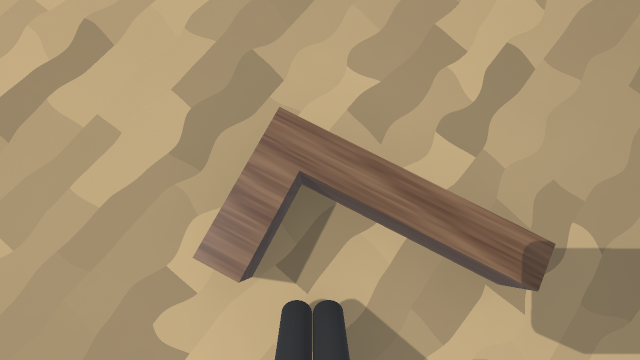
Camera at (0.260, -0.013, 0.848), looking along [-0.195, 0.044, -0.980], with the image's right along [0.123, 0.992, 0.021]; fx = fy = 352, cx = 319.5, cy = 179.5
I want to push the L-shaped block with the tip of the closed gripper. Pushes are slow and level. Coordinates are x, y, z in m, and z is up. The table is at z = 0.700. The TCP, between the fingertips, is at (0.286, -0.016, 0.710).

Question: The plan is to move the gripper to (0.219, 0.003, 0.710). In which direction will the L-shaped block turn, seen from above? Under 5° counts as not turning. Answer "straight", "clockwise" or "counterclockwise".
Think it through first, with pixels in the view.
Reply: The push goes from (312, 323) to (340, 145).
In the view, it goes mostly up.
The center of mass is at (354, 204).
The push's line passes left of the center of mass.
Pushing up, left of the center of mass, turns it clockwise.
Answer: clockwise
